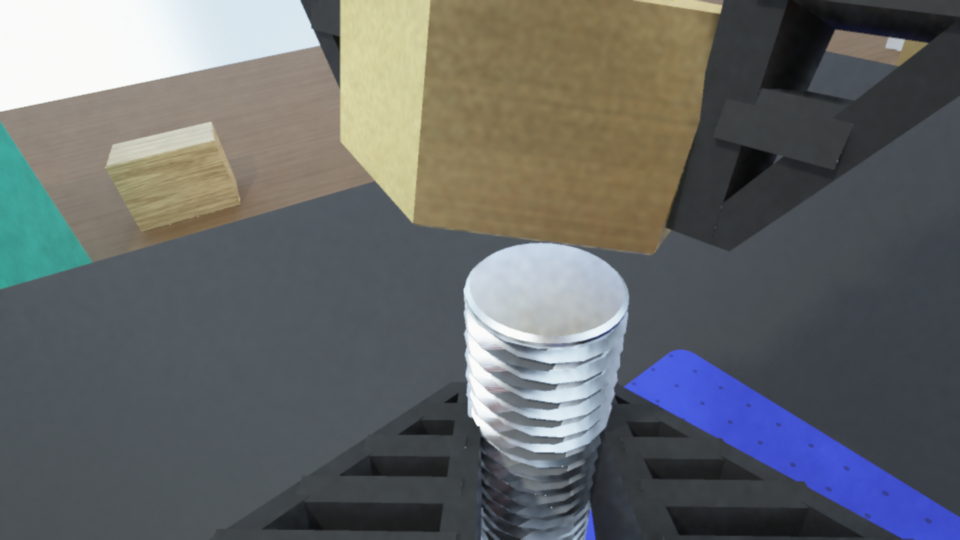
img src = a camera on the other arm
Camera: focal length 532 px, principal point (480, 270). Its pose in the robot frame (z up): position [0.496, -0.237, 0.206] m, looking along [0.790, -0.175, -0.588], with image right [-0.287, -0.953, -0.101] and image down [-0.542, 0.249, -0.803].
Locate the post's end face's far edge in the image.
(546, 243)

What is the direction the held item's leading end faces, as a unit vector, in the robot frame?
[-0.02, 0.25, -0.97]

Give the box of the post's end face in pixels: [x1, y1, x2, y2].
[470, 243, 624, 335]

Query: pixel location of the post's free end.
(546, 284)

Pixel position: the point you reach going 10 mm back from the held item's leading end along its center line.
(541, 66)

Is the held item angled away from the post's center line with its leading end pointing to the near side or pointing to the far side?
Near side

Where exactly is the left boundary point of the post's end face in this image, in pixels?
(470, 280)

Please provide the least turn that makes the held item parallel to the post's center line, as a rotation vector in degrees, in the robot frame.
[-9, -2, 0]

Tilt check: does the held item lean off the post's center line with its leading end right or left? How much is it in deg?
Left, 8 deg

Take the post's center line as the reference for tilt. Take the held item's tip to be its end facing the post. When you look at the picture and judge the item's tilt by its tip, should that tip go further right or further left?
The tip should go further right.

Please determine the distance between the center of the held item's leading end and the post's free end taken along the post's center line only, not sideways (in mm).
15 mm

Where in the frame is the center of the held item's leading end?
(523, 169)

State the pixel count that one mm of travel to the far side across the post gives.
5.0

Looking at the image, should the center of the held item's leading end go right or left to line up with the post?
Right

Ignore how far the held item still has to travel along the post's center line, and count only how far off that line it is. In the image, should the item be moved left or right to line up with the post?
Right

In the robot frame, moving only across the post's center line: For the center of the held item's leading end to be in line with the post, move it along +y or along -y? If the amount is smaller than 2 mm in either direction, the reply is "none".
-y

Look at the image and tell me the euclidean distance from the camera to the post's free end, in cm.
6.3 cm

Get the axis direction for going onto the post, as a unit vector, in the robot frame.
[0.01, 0.09, -1.00]

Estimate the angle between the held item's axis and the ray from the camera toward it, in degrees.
71 deg

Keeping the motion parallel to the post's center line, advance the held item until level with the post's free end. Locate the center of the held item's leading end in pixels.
(518, 285)

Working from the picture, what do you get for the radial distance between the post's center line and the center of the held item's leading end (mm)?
3 mm
